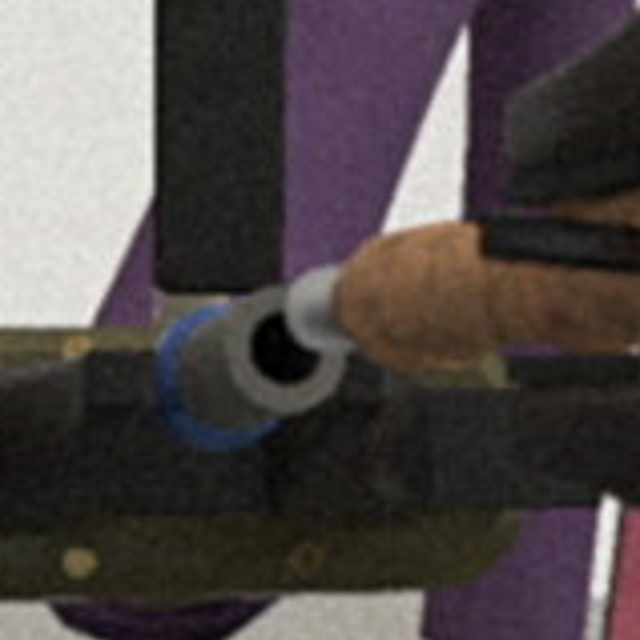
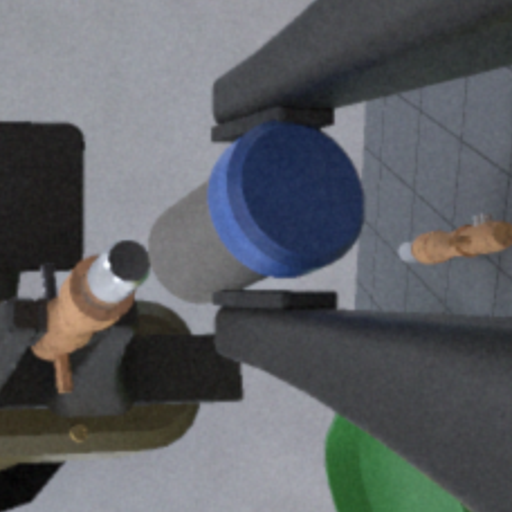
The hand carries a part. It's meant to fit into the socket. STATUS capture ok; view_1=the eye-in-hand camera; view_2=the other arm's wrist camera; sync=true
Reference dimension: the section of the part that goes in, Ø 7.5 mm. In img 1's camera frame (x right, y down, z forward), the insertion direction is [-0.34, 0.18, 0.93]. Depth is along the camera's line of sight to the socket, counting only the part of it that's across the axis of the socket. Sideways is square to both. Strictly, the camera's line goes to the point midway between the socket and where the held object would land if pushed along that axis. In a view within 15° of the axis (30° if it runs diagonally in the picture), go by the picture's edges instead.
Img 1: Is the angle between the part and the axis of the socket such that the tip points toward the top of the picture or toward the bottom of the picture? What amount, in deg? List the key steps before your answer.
Tip at (321, 310)
50 mm back along its center line: (596, 275)
If it were straight, that would be at (595, 177)
The difference has a component of 88.7 px toward the bottom of the picture
At about 15.74 px/mm, that's 88.7 / 15.74 = 5.6 mm
Its tail end leans asin(5.6 / 50) = 6° that way, so its tip points toward the top of the picture
=> Up, 6°

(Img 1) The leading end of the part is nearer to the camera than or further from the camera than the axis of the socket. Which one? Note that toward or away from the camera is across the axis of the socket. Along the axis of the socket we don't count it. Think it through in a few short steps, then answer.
Tip at (321, 310), socket at (285, 348)
Gap along the axis ≈ 22.6 mm
Pushed straight in, it lands at (243, 348)
Its miss has a component of 38.1 px nearer to the camera
Scale that way ≈ 9.27 px/mm
Offset = 38.1 / 9.27 = 4.1 mm
=> Nearer

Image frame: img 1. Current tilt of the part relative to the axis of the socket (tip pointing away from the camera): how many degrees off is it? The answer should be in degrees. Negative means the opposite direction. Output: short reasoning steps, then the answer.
If it were straight, the part would be seen about 23° from end-on
It's seen about 20° from end-on
Its tail end leans 23 - 20 = 3° nearer to the camera, so its tip points further from the camera
=> 3

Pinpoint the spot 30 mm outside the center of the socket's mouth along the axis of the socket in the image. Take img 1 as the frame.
(400, 296)

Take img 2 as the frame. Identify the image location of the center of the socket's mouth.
(196, 252)

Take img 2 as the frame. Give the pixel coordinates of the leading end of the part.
(129, 260)

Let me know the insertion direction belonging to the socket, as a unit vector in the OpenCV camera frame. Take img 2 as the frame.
[0.34, -0.27, -0.90]

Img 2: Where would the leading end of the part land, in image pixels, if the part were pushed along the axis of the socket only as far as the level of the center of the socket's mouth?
(193, 217)

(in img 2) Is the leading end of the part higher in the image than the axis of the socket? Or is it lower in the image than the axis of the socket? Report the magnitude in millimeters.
Higher, 4.5 mm
